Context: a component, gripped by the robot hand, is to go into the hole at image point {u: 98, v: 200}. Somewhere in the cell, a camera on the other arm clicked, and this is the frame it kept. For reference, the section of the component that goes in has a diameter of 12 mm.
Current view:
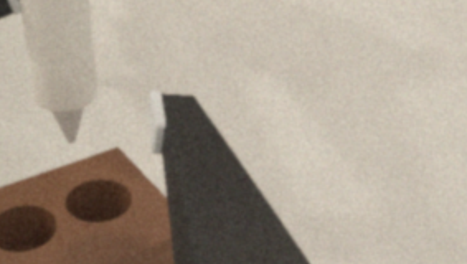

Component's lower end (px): (71, 141)
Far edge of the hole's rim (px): (95, 179)
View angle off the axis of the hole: 49.8°
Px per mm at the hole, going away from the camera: 2.4
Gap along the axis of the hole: 4 mm
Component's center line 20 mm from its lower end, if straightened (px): (64, 81)
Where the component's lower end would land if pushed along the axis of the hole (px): (73, 153)
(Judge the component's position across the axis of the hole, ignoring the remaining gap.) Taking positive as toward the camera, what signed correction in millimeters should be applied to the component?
+23 mm
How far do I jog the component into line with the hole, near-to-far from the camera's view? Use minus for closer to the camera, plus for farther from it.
-23 mm
